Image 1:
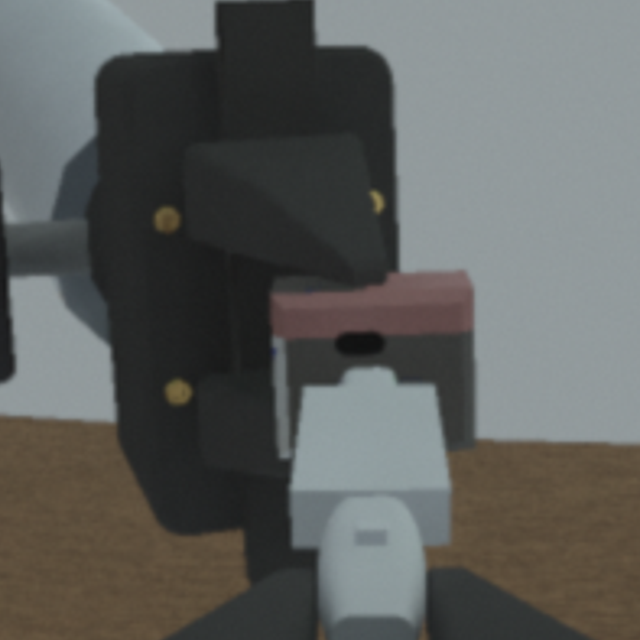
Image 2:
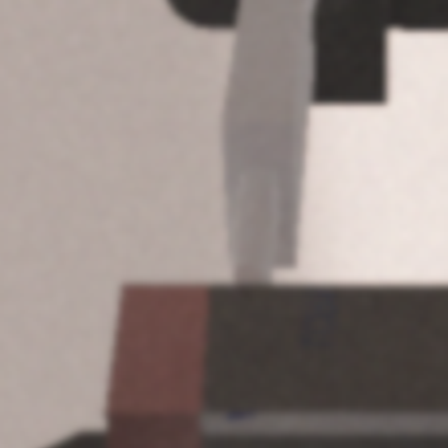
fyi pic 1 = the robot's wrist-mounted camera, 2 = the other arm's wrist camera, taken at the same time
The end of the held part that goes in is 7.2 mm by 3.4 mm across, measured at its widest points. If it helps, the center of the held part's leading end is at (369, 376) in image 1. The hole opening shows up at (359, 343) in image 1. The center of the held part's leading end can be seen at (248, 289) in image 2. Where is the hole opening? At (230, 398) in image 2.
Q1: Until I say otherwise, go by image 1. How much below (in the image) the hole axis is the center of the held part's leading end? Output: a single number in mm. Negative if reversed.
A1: 1.1

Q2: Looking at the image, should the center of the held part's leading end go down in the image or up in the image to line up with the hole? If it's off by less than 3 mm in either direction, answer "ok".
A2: ok

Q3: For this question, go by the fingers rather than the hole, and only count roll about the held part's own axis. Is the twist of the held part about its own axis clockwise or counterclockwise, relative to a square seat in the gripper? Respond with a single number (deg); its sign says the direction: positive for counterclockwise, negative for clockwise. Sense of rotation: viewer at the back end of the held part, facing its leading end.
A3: 0

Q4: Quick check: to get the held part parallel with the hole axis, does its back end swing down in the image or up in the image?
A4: up

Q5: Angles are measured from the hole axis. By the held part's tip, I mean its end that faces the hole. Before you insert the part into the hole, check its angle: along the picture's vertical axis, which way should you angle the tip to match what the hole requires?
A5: Down

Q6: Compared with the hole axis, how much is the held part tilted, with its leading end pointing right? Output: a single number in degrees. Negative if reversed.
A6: 1
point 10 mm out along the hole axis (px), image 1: (360, 360)
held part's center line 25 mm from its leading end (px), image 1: (370, 439)
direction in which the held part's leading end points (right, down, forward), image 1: [0.01, -0.20, 0.98]
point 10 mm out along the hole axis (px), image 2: (233, 318)
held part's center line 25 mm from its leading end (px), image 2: (268, 128)
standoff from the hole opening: 15.3 mm
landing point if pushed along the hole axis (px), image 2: (244, 409)
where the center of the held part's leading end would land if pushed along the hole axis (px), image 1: (367, 350)

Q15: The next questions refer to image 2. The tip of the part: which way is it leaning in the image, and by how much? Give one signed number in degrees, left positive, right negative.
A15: 3°
